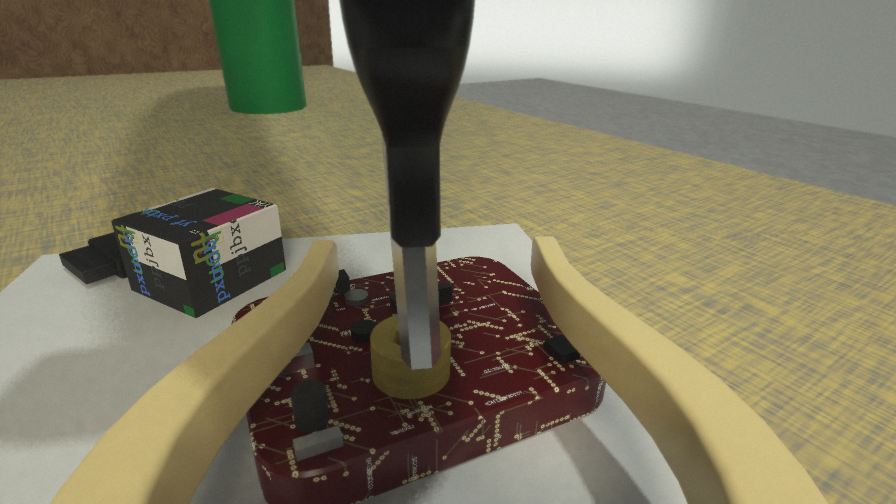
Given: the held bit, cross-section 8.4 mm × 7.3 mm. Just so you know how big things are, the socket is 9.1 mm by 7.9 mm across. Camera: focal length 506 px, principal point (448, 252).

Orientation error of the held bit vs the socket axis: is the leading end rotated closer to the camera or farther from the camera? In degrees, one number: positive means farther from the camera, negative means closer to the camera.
1

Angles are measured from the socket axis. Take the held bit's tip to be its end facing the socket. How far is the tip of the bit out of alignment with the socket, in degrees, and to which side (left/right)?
3 degrees, right

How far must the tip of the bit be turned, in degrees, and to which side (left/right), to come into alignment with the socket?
3 degrees, left

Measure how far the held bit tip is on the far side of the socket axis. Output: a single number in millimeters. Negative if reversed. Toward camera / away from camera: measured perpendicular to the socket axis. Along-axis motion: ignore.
-11.9

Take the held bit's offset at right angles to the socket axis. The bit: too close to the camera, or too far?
Too close

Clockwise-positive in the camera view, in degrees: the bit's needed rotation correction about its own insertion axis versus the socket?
-22°

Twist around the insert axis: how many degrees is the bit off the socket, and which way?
22°, clockwise
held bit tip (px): (421, 359)
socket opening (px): (410, 334)
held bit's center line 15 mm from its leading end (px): (417, 299)
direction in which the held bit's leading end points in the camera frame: [0.03, 0.89, 0.46]
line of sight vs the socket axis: 55°
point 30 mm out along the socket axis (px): (409, 216)
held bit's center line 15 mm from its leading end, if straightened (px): (421, 298)
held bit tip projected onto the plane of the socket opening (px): (421, 366)
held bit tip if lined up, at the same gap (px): (410, 327)
